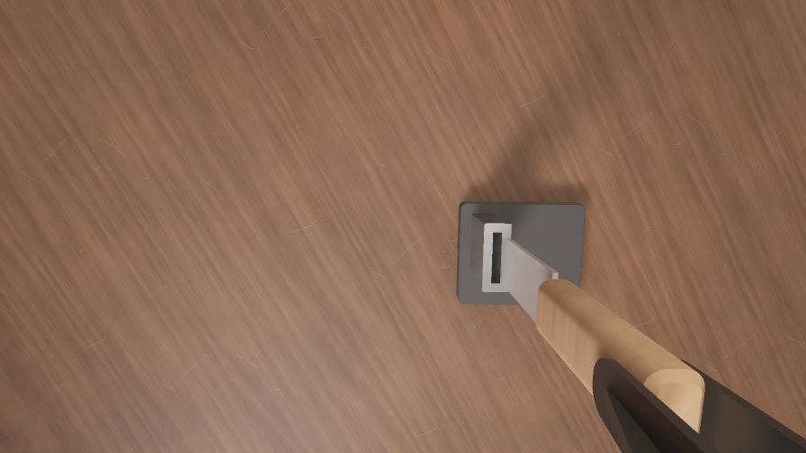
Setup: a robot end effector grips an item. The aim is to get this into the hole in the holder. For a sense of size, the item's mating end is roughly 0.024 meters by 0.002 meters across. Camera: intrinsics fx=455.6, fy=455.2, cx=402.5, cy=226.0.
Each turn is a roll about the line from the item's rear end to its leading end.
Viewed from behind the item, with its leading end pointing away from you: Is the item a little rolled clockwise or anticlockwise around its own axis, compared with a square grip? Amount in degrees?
0 degrees

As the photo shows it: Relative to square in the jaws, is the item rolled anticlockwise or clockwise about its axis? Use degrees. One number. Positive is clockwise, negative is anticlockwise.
0
